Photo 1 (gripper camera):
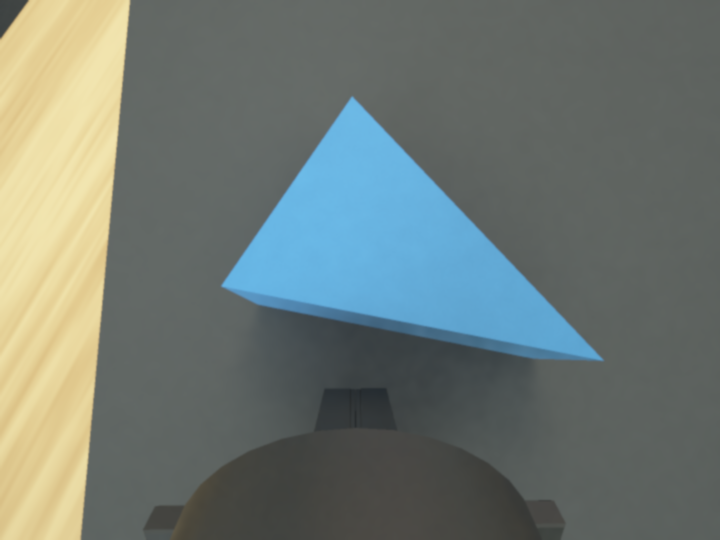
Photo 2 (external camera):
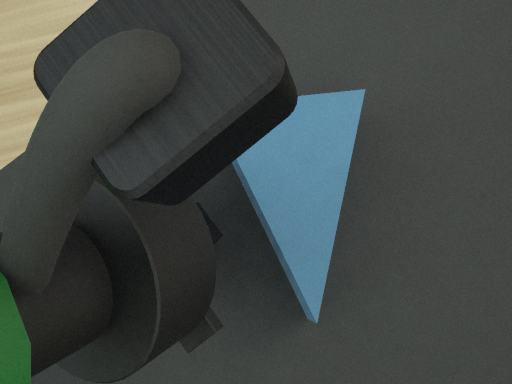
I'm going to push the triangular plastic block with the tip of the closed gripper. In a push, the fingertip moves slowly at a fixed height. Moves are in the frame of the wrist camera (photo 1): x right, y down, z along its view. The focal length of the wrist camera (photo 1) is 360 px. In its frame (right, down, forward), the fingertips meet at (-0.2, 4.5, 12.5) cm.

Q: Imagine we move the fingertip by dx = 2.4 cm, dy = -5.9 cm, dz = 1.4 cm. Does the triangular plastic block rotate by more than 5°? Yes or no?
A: Yes
